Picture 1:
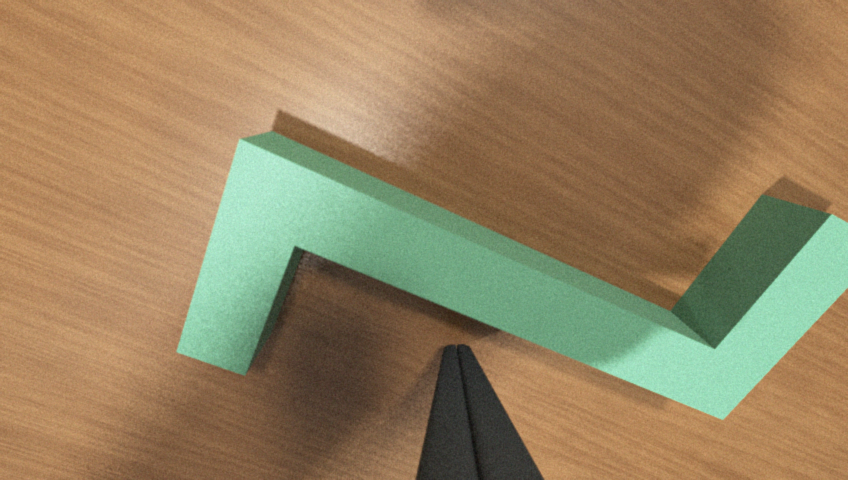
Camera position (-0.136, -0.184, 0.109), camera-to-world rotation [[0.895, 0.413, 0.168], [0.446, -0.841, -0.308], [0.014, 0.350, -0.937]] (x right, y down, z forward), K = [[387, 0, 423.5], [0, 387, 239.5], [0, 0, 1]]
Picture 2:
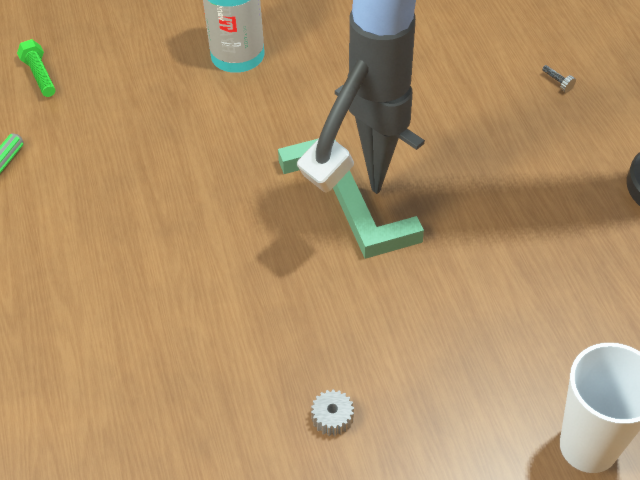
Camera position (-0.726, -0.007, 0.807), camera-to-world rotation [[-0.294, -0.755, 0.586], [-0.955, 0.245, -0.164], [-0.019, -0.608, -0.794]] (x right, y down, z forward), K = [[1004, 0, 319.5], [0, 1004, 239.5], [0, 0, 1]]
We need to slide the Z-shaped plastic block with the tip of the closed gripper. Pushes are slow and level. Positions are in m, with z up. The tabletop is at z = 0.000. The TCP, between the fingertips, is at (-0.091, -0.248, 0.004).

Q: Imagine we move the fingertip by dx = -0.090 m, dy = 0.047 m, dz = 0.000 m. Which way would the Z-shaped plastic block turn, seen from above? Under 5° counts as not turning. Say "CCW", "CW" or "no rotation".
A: CW

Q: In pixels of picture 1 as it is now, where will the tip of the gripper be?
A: (223, 69)

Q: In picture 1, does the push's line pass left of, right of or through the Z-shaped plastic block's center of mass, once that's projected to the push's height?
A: Left of it
